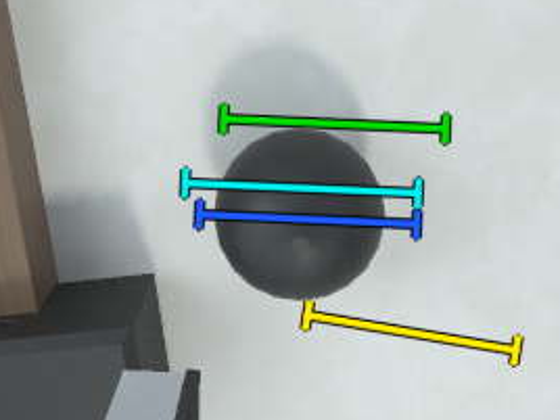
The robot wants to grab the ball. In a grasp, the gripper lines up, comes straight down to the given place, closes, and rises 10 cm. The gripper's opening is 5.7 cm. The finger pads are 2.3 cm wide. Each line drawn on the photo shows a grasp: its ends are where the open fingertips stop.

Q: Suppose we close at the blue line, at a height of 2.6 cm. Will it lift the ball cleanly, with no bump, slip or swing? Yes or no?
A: Yes
